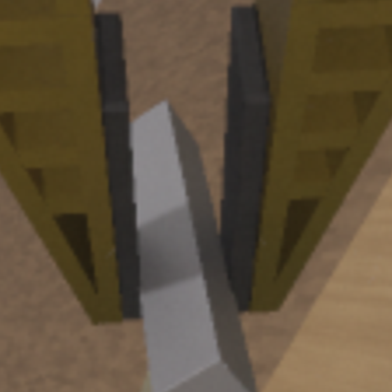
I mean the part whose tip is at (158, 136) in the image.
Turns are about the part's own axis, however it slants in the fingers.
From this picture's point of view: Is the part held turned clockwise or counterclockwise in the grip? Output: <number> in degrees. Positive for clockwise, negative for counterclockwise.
-32
